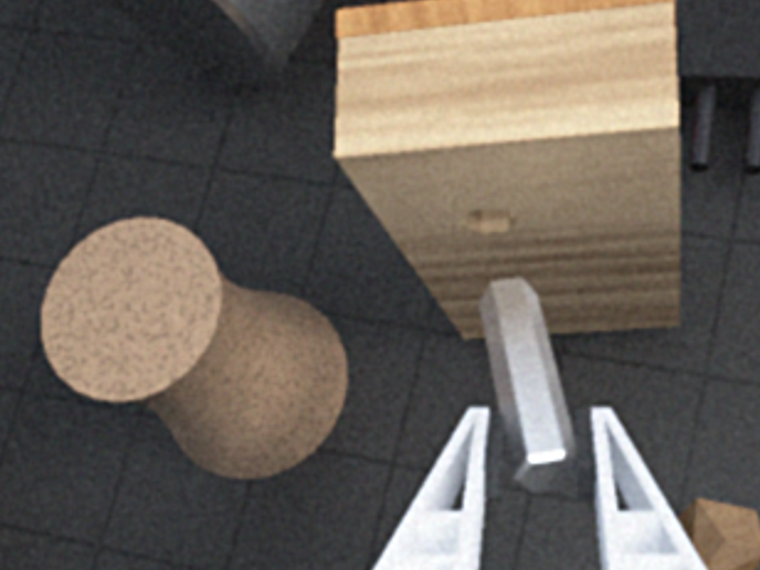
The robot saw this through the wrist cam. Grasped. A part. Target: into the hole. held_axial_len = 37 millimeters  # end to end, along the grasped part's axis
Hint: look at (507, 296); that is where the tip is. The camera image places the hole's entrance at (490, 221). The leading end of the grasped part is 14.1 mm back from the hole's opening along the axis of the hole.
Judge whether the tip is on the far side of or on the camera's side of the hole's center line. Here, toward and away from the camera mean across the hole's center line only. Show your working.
Tip at (507, 296), hole at (490, 221)
Gap along the axis ≈ 14.1 mm
Pushed straight in, it lands at (507, 215)
Its miss has a component of 5.9 px towards the camera
Scale that way ≈ 2.75 px/mm
Offset = 5.9 / 2.75 = 2.1 mm
Answer: camera's side
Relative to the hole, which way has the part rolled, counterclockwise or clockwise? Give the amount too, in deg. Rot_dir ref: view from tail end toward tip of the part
clockwise, 9°
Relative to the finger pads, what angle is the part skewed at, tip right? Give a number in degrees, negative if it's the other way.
-10
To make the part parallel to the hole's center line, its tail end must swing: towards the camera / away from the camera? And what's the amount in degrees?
away, 28°
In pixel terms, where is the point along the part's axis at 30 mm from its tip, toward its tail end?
(539, 438)
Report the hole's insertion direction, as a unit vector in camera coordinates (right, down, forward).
[-0.01, -0.98, 0.21]
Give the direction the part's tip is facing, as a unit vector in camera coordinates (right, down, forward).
[-0.17, -0.76, 0.63]
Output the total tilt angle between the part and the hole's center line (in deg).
29°
